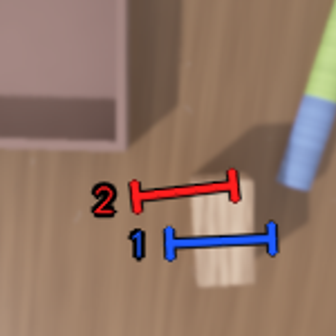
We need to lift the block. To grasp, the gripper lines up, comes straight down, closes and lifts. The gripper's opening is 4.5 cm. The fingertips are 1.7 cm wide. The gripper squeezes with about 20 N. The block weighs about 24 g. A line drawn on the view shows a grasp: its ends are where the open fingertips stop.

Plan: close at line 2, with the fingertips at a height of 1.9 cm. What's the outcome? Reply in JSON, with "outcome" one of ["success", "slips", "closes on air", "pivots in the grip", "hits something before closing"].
{"outcome": "hits something before closing"}
